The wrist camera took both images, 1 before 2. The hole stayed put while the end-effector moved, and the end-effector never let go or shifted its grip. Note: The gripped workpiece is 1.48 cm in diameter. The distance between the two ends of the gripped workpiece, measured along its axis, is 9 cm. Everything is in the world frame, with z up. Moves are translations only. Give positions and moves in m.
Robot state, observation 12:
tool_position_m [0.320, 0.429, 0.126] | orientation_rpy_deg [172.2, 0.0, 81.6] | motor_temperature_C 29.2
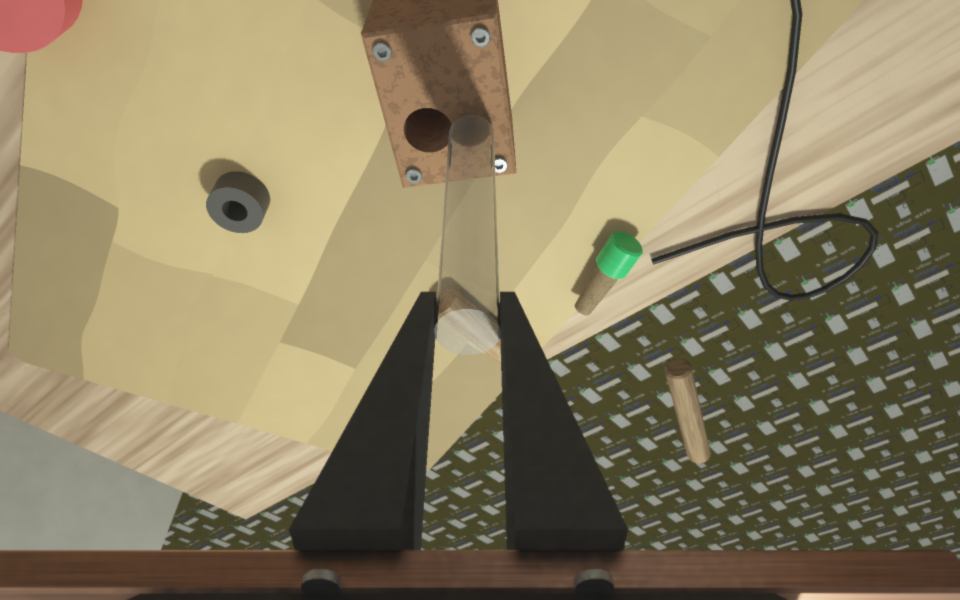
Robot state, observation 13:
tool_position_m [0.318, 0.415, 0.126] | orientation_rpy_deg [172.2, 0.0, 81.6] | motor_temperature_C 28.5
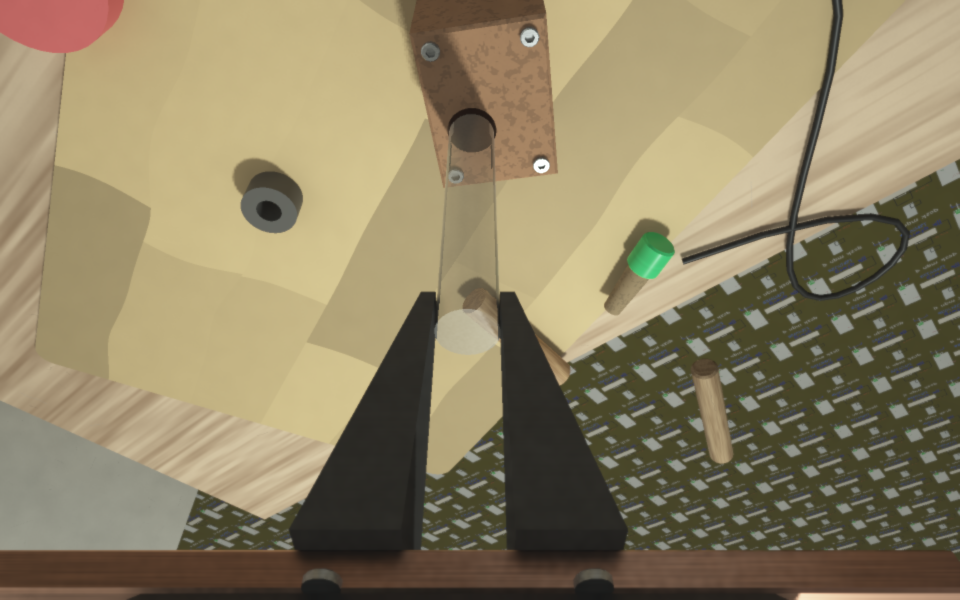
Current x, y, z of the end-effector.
[0.318, 0.415, 0.126]
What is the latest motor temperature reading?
28.5 C
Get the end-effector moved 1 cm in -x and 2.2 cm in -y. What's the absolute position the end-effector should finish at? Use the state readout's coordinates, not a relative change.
[0.308, 0.393, 0.126]
